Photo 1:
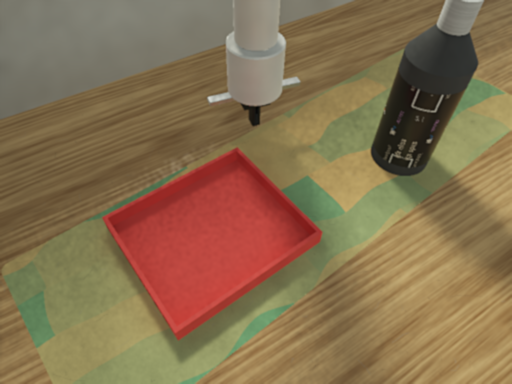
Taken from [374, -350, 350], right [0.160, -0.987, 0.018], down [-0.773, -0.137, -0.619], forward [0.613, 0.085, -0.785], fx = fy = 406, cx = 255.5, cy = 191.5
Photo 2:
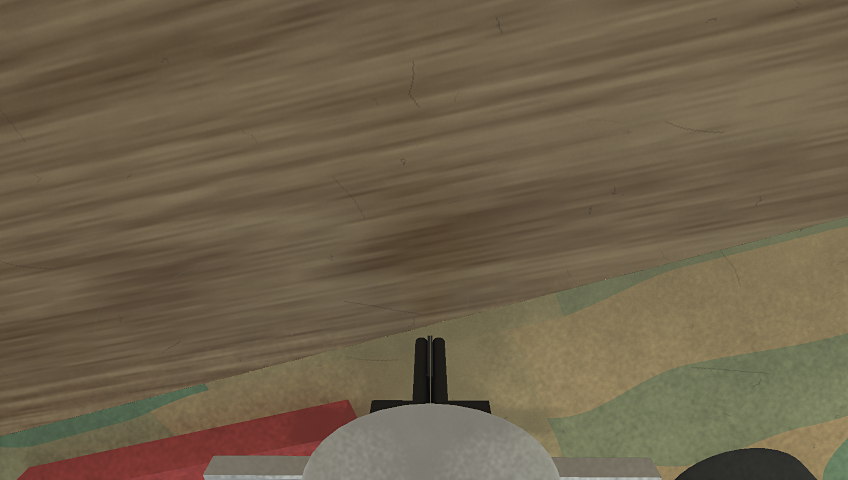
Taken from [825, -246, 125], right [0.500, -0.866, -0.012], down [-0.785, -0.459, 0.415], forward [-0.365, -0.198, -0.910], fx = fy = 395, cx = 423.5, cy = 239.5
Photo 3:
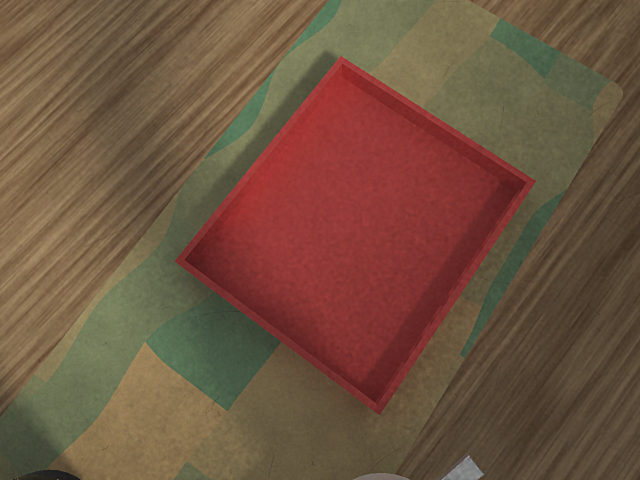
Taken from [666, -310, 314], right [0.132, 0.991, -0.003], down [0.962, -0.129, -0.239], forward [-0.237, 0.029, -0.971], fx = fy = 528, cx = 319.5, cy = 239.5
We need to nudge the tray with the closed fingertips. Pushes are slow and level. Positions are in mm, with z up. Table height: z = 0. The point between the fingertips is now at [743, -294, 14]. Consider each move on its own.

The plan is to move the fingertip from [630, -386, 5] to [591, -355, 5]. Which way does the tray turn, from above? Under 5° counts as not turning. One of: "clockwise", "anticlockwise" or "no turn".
clockwise

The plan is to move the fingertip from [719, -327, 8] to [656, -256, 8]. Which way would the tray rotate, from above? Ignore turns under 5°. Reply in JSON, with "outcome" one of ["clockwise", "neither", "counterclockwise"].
{"outcome": "counterclockwise"}

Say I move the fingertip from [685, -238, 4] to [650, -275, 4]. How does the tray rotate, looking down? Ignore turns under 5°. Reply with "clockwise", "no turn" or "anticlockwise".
clockwise

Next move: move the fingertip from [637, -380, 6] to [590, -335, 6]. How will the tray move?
It slides, and turns clockwise by about 10° (seen from above).

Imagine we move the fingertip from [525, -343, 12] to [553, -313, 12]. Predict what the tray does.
It slides along with almost no turn.

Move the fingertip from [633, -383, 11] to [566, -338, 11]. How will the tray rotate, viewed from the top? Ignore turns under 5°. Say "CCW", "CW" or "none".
CW

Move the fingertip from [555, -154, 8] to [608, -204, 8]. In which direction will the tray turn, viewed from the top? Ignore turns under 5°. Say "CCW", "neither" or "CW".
CW

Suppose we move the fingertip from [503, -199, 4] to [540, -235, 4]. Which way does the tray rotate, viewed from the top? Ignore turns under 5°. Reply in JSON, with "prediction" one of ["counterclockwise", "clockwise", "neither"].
{"prediction": "neither"}
